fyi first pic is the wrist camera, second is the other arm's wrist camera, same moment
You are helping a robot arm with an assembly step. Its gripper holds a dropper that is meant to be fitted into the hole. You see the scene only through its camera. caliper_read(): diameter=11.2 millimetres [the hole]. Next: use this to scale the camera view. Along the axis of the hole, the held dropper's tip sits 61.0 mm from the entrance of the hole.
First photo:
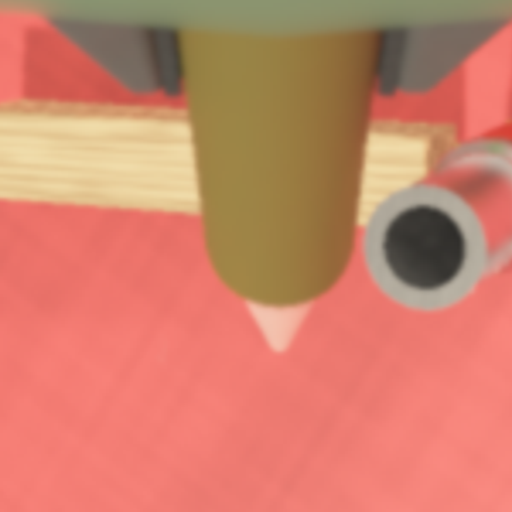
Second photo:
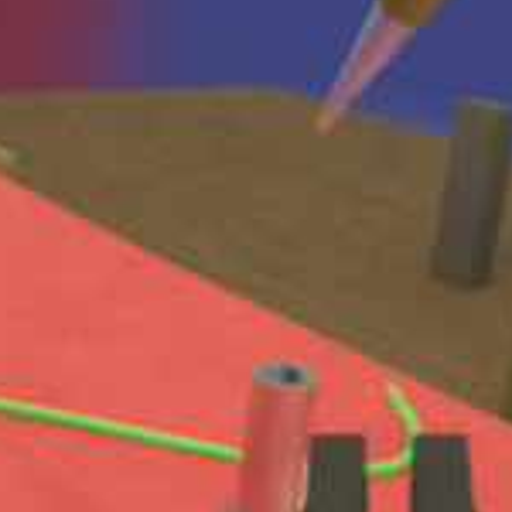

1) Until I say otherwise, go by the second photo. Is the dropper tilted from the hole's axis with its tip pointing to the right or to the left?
left
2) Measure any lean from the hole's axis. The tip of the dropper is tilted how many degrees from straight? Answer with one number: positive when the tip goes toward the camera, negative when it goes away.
-22°
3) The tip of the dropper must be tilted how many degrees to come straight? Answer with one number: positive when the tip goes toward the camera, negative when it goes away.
+22°
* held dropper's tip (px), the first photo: (279, 341)
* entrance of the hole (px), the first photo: (424, 247)
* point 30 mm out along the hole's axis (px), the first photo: (362, 287)
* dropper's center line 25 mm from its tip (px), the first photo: (279, 273)
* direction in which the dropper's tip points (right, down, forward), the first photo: [0.00, 0.38, 0.93]
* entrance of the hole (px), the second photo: (284, 374)
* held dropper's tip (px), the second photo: (319, 129)
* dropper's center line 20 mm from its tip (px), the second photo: (363, 65)
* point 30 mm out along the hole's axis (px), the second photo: (301, 258)
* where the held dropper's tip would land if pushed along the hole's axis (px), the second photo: (284, 374)
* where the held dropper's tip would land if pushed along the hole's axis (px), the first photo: (424, 248)
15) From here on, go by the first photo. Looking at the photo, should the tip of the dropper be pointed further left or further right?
It should be pointed further right.
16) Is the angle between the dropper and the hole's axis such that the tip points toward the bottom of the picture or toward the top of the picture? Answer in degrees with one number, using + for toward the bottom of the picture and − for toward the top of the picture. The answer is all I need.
25
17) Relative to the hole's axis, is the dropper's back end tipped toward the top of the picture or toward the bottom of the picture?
up
